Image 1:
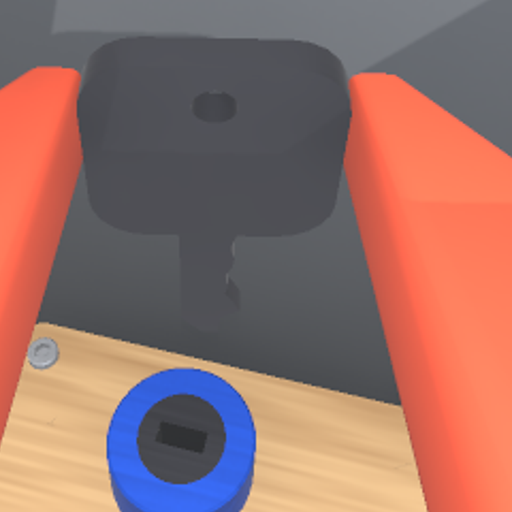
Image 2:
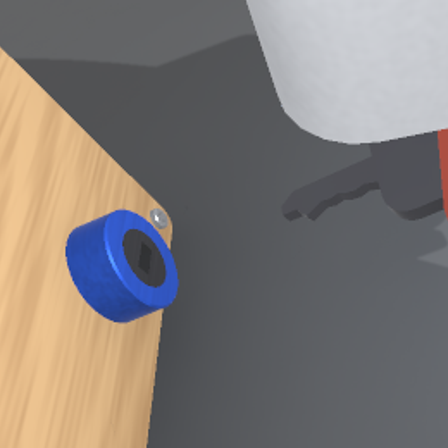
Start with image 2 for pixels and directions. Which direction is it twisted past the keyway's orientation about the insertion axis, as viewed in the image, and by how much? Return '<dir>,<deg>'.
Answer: counterclockwise,13.4
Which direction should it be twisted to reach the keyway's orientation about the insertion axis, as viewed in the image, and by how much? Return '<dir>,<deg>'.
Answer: clockwise,13.4
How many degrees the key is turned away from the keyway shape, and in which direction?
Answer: 13.4° counterclockwise
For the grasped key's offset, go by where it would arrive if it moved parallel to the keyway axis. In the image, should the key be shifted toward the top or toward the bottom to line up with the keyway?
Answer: Toward the top
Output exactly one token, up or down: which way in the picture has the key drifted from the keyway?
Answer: down
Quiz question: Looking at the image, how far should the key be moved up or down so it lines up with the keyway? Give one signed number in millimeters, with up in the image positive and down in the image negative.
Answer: +2.5 mm
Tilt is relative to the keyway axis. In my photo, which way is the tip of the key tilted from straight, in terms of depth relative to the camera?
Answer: Away from the camera
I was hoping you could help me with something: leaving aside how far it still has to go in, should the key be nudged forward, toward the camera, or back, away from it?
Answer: back
